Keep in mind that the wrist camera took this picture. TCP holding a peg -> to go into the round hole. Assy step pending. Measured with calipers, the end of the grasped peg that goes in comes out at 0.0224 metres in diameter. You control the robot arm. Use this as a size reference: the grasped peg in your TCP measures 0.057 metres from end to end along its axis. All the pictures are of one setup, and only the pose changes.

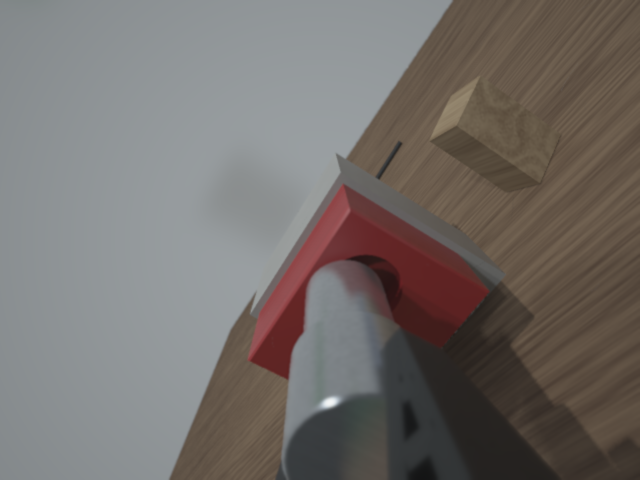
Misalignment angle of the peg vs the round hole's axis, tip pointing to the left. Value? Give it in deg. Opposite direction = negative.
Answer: -0.1

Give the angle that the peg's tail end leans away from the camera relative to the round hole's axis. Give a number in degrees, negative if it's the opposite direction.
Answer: 0.1

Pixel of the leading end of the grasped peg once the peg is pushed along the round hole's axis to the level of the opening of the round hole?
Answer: (344, 292)

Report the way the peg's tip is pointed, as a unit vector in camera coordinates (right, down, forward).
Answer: [0.00, -0.36, 0.93]

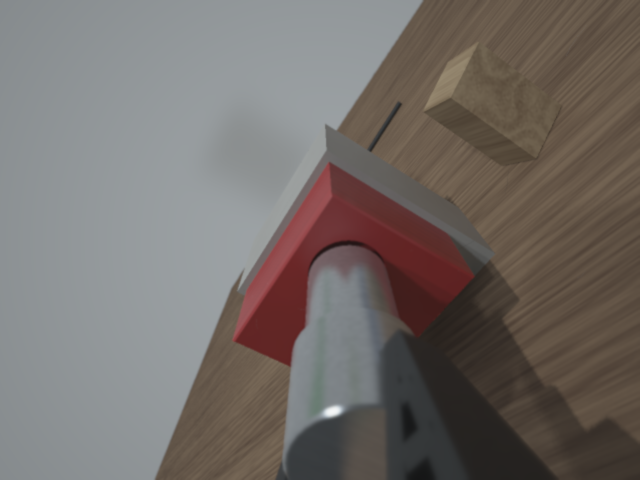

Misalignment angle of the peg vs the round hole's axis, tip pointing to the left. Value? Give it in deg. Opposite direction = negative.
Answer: -0.4

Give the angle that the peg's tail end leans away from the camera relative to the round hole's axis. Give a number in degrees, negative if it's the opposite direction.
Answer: -0.1

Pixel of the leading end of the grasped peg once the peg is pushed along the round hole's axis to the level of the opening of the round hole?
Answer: (347, 275)

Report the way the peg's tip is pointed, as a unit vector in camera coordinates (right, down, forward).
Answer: [0.01, -0.46, 0.89]

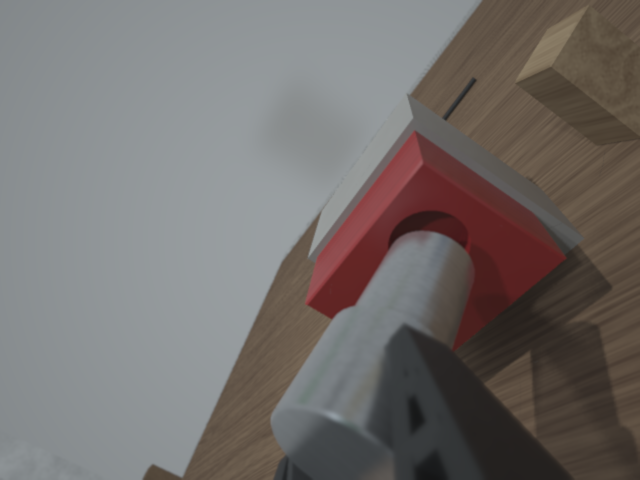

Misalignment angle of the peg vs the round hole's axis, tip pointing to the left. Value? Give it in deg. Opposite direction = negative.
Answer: -21.2

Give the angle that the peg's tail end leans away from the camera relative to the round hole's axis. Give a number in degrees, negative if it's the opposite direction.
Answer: 1.1

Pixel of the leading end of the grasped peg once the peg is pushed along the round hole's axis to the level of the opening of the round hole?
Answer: (428, 246)

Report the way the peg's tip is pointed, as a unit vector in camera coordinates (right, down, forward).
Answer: [0.46, -0.54, 0.70]

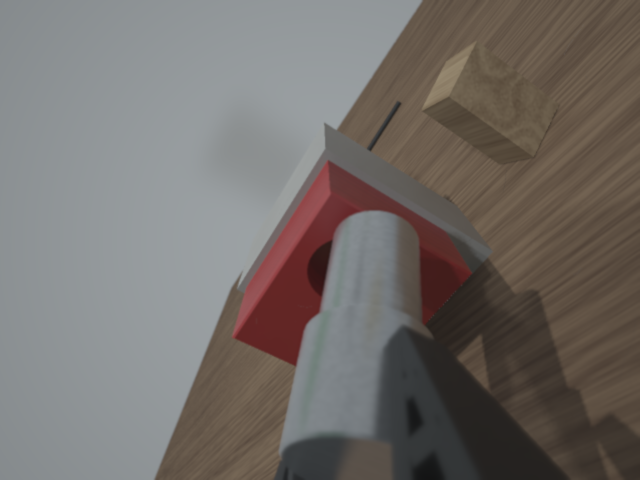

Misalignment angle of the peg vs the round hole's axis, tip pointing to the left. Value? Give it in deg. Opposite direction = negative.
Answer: -11.5

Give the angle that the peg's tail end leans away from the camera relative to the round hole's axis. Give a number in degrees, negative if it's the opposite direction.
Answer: 13.9

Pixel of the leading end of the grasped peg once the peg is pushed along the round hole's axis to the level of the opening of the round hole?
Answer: (373, 231)

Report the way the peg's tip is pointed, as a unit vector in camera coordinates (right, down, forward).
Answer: [0.15, -0.67, 0.72]

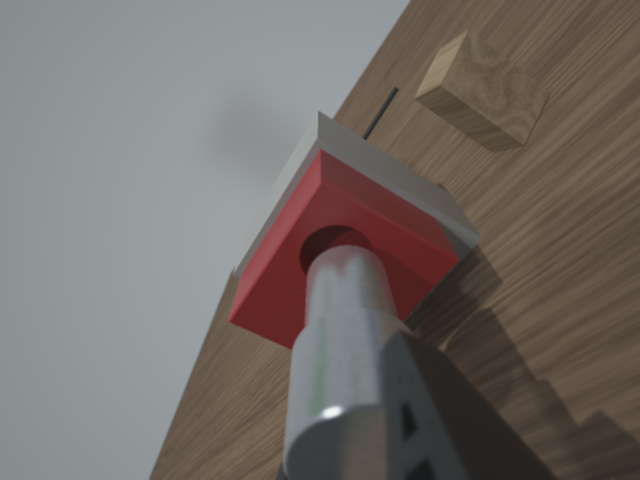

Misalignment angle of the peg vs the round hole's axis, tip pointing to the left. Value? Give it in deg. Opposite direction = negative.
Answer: 0.2

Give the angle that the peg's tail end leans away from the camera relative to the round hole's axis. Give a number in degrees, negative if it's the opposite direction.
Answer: -2.0

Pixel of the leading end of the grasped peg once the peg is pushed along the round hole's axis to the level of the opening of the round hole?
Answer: (344, 262)

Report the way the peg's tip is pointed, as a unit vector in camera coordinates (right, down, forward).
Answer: [0.00, -0.46, 0.89]
